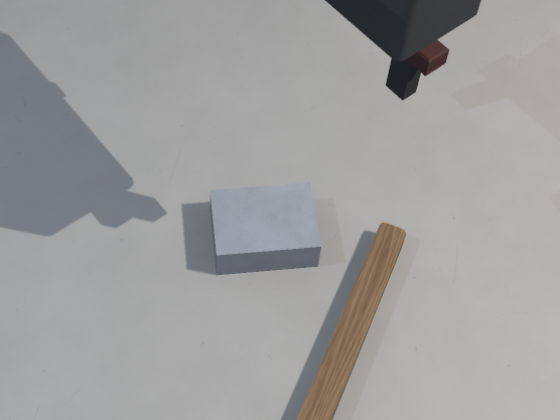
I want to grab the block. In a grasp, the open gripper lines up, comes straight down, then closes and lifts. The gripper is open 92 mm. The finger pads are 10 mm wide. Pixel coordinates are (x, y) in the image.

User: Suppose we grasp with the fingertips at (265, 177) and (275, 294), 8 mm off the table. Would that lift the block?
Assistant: Yes
